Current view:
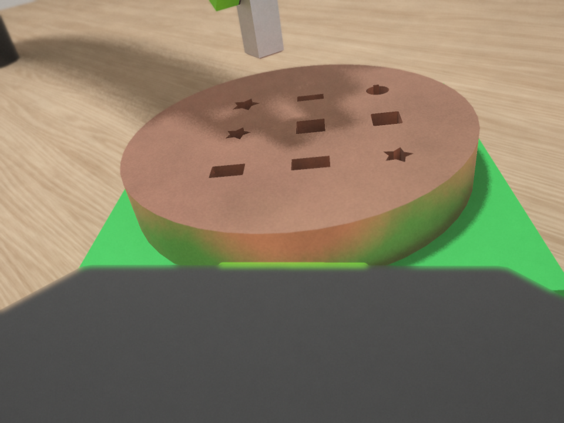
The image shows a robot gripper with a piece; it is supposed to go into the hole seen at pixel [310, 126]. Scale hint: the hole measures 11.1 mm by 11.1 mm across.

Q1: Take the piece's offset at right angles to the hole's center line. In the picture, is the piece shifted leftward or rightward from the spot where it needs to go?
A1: It's shifted leftward.
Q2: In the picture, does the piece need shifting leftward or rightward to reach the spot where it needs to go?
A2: It needs shifting rightward.
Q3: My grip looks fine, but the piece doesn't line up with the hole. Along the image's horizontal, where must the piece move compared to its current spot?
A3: To the right of it.
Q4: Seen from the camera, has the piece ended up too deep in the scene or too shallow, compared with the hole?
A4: Too deep
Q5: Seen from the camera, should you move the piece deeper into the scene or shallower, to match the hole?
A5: Shallower
